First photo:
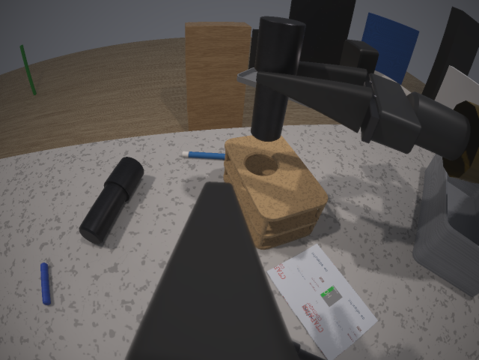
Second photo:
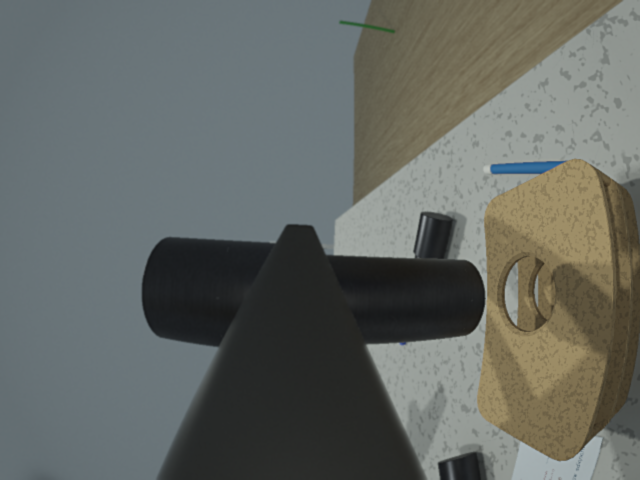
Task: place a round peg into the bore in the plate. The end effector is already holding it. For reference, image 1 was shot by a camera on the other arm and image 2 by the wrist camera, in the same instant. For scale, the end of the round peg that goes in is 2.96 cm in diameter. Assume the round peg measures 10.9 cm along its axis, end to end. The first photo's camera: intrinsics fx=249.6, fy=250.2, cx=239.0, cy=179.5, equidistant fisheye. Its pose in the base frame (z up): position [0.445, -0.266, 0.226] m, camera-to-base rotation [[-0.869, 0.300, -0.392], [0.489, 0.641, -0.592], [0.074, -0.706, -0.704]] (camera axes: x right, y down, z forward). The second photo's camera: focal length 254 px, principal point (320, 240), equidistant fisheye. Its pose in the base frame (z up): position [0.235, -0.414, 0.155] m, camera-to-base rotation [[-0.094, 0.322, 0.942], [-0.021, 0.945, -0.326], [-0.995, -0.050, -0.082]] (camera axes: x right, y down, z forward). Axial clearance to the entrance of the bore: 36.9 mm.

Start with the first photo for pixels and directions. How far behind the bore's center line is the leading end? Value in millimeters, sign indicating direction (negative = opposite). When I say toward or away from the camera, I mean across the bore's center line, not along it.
0.3
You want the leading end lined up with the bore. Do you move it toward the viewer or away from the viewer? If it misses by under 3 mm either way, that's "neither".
neither
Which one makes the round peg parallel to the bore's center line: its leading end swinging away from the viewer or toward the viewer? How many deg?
Away, 0.1°
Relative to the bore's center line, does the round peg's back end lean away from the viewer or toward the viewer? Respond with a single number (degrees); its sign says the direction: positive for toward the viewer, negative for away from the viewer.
-0.1
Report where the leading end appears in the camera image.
(265, 134)
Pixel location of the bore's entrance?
(261, 163)
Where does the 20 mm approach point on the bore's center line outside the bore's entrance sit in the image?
(264, 148)
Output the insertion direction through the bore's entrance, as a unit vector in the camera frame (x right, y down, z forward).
[-0.07, 0.71, 0.70]
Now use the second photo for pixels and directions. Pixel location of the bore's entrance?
(524, 294)
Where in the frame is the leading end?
(464, 297)
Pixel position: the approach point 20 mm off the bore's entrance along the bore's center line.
(495, 297)
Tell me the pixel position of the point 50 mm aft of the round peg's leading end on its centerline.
(337, 300)
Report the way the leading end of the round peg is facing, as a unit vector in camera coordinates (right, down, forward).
[1.00, 0.05, 0.08]
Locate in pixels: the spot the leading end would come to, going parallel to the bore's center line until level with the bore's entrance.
(522, 292)
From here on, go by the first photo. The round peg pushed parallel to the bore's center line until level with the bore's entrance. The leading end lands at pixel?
(260, 162)
